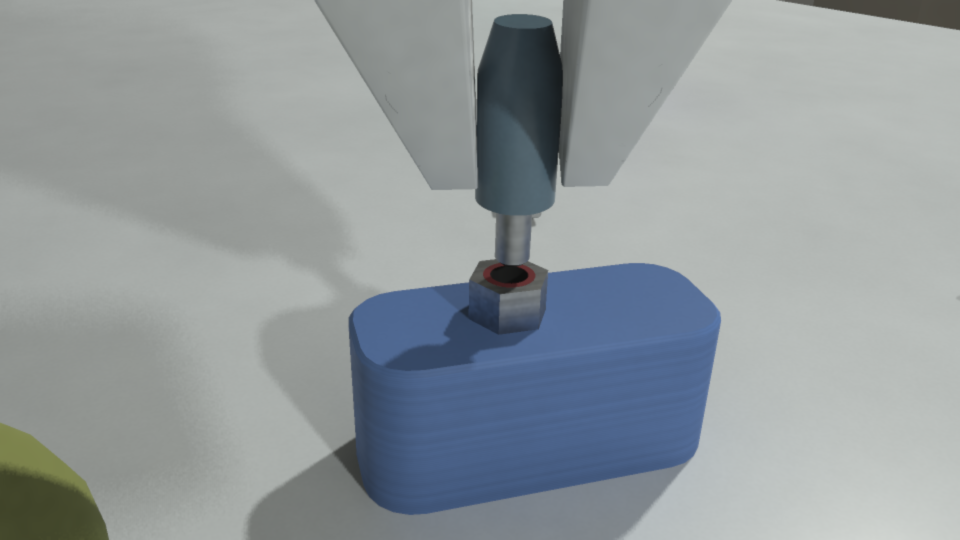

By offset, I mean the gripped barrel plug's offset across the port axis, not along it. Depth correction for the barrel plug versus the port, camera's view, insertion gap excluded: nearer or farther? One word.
farther
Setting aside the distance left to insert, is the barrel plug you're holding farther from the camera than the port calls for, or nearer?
Nearer
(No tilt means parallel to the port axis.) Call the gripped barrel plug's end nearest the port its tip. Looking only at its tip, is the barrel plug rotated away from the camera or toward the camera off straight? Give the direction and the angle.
Away from the camera, 3°
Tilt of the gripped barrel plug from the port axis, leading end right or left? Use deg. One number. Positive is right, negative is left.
0
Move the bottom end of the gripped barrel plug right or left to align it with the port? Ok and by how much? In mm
0 mm
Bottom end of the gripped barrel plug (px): [511, 260]
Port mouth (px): [509, 274]
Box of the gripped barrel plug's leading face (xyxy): [499, 254, 524, 267]
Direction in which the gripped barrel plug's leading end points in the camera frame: [-0.02, 0.86, 0.51]
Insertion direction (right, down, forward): [-0.02, 0.88, 0.47]
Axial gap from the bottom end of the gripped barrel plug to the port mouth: 3 mm
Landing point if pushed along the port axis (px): [511, 276]
